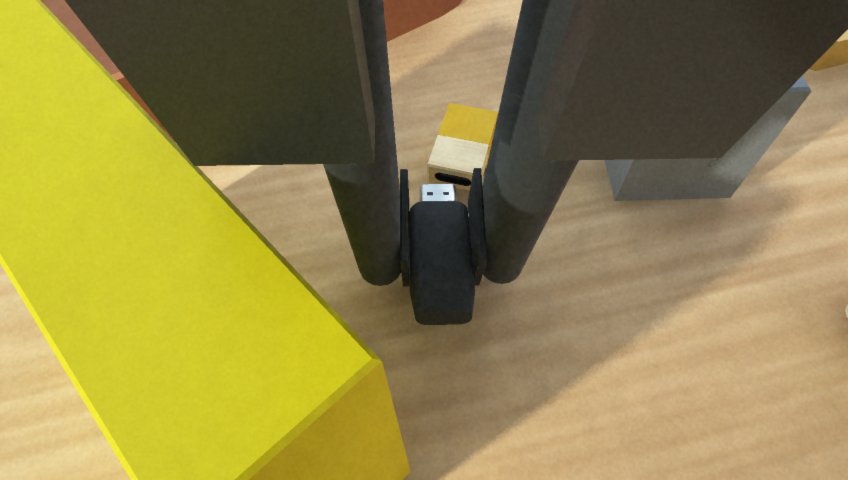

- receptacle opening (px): (452, 179)
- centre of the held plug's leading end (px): (437, 187)
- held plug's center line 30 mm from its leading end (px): (442, 295)
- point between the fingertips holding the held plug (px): (439, 243)
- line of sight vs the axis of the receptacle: 52°
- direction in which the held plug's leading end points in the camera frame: [-0.02, -0.76, 0.65]
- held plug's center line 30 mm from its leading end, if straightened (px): (399, 301)
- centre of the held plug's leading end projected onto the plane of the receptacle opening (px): (441, 176)

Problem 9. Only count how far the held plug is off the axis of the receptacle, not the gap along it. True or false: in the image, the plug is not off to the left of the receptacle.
False

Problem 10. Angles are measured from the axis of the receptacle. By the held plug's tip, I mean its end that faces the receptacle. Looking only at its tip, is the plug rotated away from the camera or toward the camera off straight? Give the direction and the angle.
Away from the camera, 11°

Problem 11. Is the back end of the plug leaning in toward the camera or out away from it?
toward
